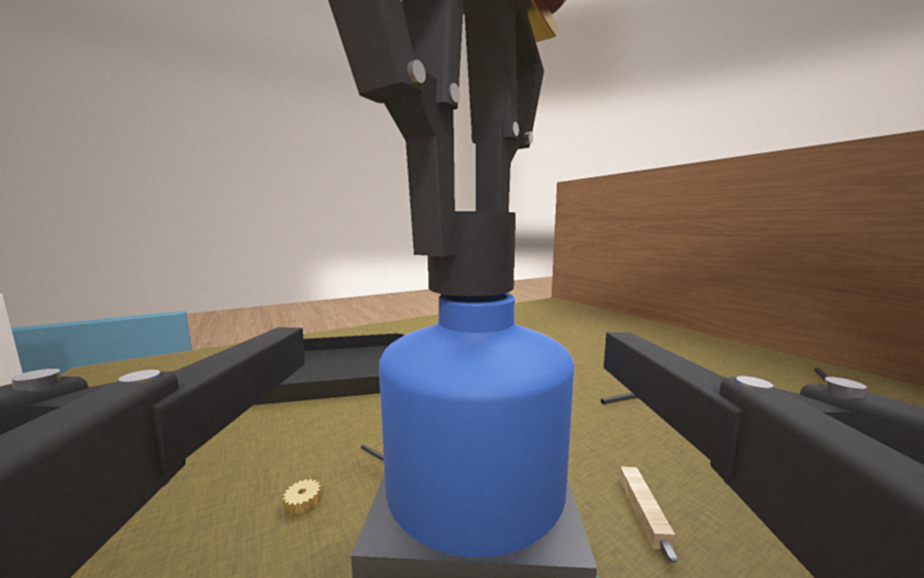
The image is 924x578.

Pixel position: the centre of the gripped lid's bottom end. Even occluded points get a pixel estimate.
[471, 287]
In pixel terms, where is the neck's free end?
[476, 295]
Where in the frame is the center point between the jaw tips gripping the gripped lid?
[466, 251]
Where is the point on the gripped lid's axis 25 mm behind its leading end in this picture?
[471, 215]
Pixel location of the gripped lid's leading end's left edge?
[428, 287]
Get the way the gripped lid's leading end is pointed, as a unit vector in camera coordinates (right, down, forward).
[0.00, 0.98, 0.18]
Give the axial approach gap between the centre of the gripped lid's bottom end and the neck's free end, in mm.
2.6 mm
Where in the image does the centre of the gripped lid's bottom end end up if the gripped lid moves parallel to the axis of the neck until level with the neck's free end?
[471, 295]
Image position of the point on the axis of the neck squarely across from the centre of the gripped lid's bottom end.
[476, 288]
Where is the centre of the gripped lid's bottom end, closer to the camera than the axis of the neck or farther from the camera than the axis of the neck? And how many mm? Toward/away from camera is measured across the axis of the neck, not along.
farther, 1.2 mm
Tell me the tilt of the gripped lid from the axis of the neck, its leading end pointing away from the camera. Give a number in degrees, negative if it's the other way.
0
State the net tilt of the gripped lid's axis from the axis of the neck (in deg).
0°
